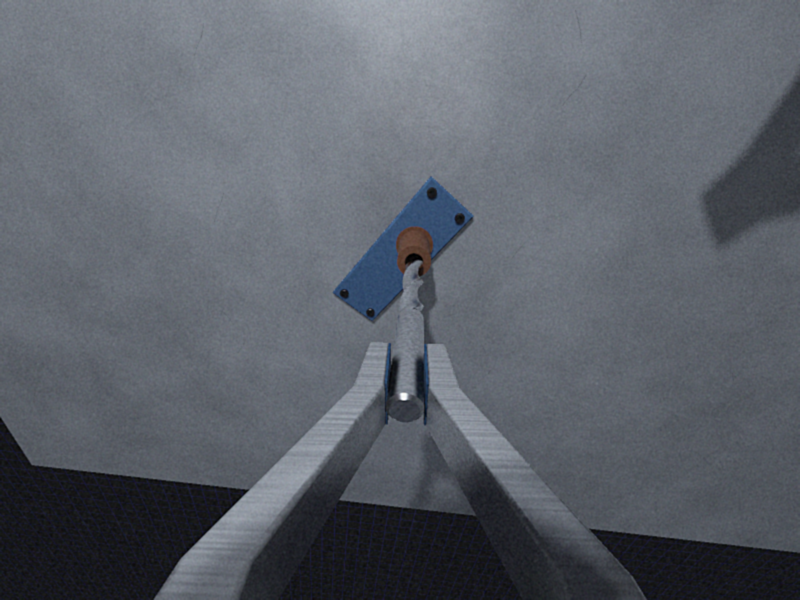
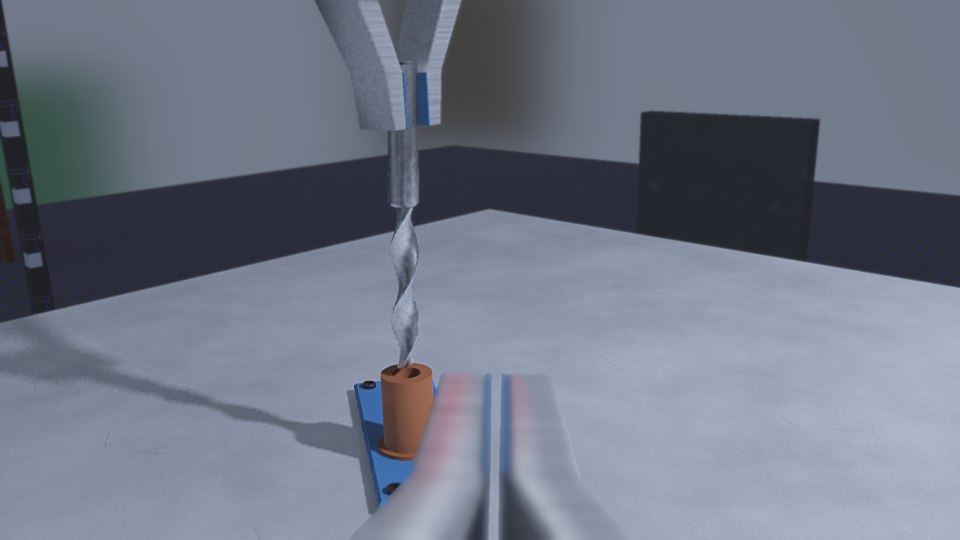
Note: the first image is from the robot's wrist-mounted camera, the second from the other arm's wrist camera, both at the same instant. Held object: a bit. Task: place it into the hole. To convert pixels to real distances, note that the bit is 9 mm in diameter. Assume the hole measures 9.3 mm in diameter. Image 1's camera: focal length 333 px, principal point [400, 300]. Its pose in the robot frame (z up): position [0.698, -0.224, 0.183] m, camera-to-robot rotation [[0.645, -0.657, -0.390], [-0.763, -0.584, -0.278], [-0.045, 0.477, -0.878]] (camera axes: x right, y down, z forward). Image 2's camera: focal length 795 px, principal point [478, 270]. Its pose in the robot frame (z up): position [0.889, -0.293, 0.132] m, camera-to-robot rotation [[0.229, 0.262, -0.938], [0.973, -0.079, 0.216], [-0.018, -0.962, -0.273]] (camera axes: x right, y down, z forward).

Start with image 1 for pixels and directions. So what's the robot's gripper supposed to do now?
It's lined up and straight, so slide it straight in.
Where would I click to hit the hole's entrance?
[414, 262]
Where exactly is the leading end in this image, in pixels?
[414, 264]
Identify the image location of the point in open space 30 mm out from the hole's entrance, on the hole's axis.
[413, 289]
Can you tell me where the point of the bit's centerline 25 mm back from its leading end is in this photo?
[412, 286]
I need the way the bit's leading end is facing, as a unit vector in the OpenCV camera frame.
[0.06, -0.45, 0.89]
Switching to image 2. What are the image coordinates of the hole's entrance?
[406, 372]
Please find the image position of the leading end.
[405, 363]
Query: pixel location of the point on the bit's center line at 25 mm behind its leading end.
[404, 289]
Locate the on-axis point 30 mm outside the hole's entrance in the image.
[402, 284]
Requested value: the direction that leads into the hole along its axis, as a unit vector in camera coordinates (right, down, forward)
[0.02, 0.96, 0.27]
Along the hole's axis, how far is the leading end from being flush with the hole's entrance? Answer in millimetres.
3 mm
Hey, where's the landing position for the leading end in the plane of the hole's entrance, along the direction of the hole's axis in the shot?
[406, 372]
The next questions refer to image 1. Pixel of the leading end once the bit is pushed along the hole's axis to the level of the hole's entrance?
[414, 262]
